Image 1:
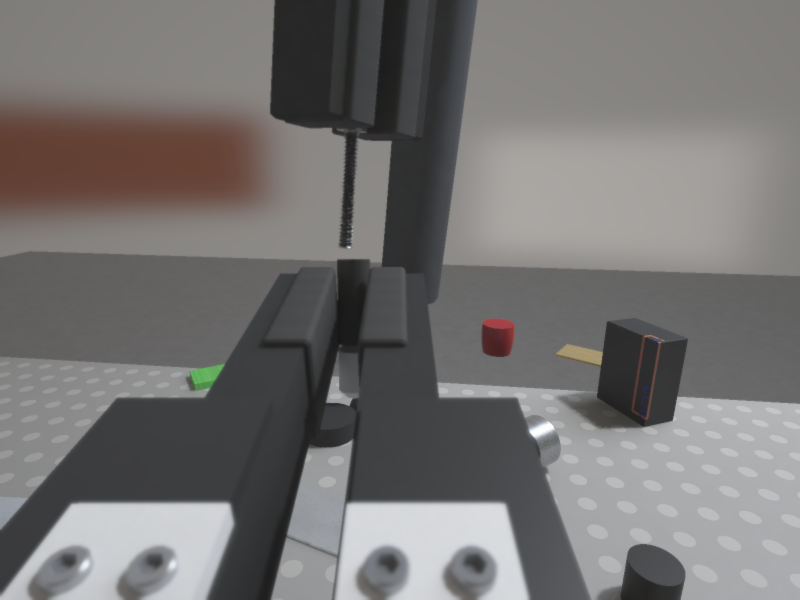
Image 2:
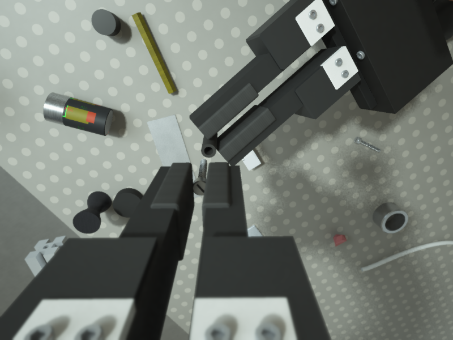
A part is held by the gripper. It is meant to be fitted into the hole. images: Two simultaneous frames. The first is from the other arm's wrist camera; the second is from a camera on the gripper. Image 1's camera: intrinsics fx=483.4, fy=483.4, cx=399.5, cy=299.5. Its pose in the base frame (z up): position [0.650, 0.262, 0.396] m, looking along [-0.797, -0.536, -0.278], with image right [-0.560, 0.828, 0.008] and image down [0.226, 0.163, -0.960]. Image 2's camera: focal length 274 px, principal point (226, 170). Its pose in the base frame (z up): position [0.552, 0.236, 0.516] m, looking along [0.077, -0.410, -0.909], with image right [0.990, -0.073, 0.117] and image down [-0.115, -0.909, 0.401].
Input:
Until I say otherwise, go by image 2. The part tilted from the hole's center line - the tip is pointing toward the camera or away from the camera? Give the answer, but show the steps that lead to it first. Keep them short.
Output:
If it were straight, the part would be seen about 29° from end-on
It's seen about 21° from end-on
Its tail end leans 29 - 21 = 8° toward the camera, so its tip points away from the camera
Final answer: Away
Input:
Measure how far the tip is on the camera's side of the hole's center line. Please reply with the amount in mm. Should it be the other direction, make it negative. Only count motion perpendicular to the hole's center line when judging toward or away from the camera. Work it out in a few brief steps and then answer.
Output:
Image 2: tip at (203, 161), hole at (208, 151)
Image 1: tip at (345, 247), hole at (353, 259)
Let g be the gap along the axis, d the offset away from image 2's camera, and s the offset to the right in image 2
s ≈ -1.7 mm
In image 2 it looks 6.5 mm out along the axis: 0.44 g + 0.9 d + 0.01 s = 6.5
In image 1 it looks 3.1 mm out along the axis: 1.0 g + 0.03 d - 0.02 s = 3.1
Solving: g = 2.9 mm, d = 5.8 mm
Final answer: -5.8
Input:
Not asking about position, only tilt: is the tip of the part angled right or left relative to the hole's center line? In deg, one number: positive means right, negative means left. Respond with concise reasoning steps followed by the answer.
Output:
Tip at (203, 161)
30 mm back along its center line: (201, 184)
If it were straight, that would be at (199, 192)
The difference has a component of 1.0 px right
At about 2.16 px/mm, that's 1.0 / 2.16 = 0.5 mm
Its tail end leans asin(0.5 / 30) = 1° that way, so its tip points left
Final answer: -1
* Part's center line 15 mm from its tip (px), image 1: (348, 191)
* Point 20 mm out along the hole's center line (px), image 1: (352, 180)
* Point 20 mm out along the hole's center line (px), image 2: (206, 168)
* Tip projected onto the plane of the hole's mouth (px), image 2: (204, 159)
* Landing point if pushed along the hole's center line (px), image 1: (345, 258)
